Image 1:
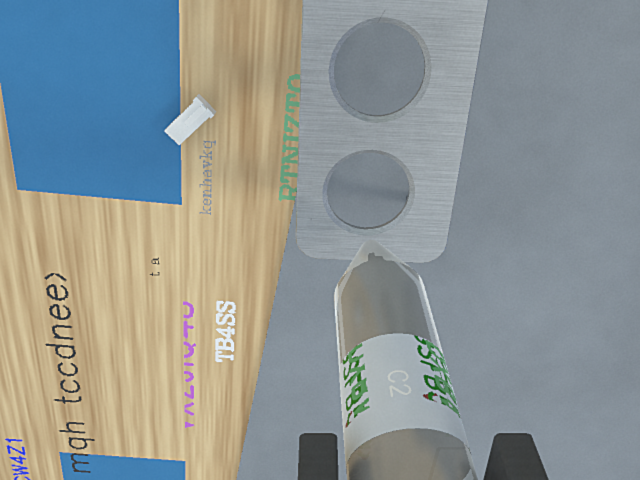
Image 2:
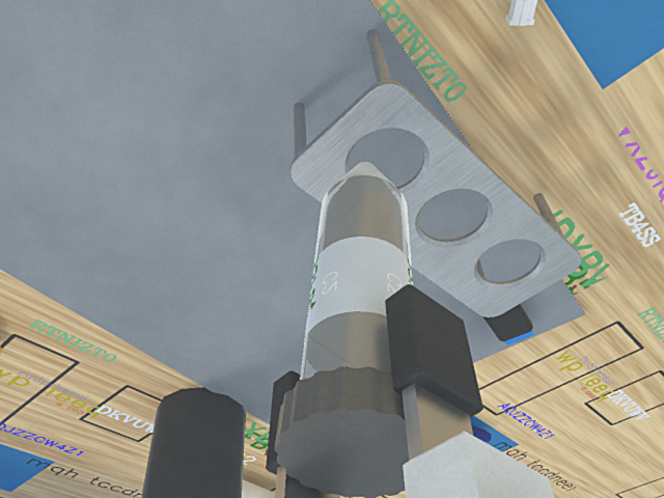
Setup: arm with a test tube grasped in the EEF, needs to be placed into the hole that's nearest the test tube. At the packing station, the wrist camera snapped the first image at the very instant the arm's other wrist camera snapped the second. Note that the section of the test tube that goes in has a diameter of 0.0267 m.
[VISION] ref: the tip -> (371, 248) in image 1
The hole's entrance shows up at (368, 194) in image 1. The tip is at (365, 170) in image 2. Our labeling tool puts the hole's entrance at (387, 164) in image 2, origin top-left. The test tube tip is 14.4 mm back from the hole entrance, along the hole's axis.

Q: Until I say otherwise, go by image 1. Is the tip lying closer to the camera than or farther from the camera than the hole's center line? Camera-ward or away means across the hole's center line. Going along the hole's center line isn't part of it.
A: Farther
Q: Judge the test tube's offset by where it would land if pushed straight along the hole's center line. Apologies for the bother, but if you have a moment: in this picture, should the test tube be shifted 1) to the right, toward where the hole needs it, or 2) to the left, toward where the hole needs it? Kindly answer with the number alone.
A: 1
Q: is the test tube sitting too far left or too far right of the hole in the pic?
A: too far left
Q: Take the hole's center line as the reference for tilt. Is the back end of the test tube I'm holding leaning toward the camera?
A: No.
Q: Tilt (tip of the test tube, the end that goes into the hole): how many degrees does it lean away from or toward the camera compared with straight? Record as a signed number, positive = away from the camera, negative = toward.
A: -8°
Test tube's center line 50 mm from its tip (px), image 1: (390, 363)
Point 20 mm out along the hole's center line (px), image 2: (394, 198)
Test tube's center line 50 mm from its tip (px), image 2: (362, 267)
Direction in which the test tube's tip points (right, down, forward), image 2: [0.06, -0.64, 0.76]
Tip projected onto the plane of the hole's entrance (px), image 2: (361, 146)
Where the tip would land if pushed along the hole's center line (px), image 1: (367, 228)
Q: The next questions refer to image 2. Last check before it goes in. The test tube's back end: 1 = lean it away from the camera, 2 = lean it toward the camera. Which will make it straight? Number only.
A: 1
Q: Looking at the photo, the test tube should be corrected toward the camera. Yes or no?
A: No
